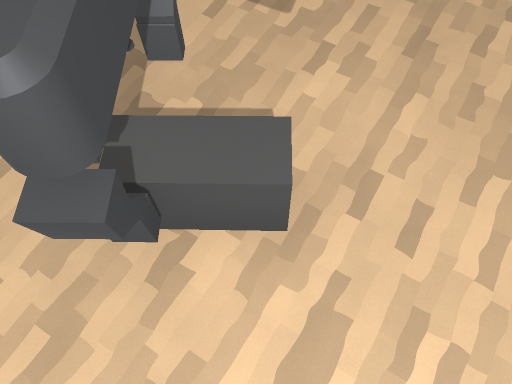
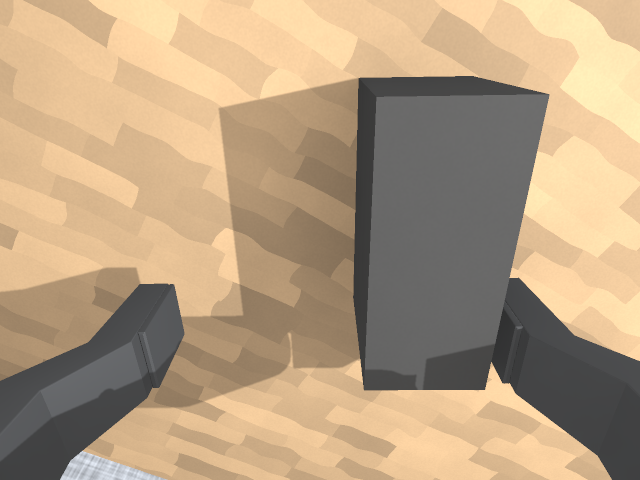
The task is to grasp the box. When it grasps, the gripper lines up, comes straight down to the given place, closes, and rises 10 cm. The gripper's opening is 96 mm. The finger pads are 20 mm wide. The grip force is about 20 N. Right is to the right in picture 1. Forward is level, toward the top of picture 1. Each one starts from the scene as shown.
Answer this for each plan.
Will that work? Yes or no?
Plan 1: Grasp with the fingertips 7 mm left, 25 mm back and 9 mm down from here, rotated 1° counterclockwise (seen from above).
Yes
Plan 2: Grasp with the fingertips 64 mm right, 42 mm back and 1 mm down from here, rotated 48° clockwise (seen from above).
No
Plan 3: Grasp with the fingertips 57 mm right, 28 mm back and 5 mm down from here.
Yes
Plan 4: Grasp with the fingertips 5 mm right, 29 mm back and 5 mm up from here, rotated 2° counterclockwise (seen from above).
Yes
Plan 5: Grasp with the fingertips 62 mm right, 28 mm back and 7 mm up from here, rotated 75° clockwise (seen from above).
No
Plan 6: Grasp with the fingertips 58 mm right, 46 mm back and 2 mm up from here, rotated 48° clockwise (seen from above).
No
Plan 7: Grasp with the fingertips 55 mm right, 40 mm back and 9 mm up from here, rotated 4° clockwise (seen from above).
Yes
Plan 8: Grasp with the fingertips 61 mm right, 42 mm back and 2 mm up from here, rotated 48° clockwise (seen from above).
No
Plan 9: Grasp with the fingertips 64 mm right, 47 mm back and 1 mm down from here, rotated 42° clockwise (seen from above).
No
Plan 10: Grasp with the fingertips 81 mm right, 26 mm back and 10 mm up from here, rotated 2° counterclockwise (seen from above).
No
